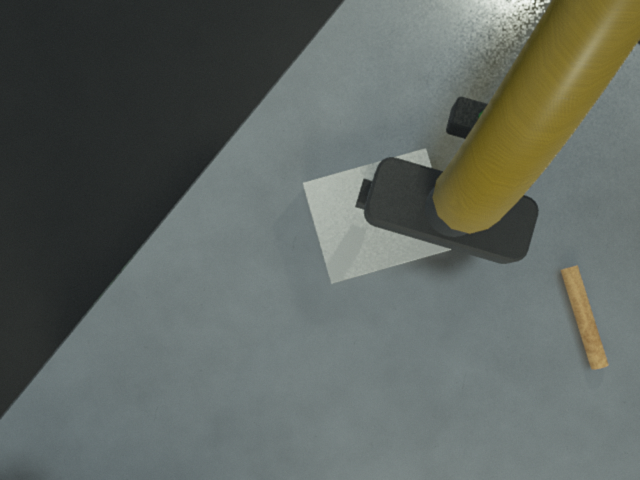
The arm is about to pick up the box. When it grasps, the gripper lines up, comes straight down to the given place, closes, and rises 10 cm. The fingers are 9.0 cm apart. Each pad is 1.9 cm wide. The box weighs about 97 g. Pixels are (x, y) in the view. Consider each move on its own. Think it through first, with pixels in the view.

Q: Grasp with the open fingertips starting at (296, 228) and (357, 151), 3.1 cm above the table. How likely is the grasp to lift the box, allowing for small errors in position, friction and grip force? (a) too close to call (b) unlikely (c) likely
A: Way in: clear.
The fingers overlap it by 0.5 cm from their tips.
They meet a corner or a slope.
That's too steep for friction to hold.
Answer: b

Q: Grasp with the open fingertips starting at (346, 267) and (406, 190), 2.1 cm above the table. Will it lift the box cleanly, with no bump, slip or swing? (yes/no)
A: Way in: a finger hits the box at (340, 262).
Answer: no
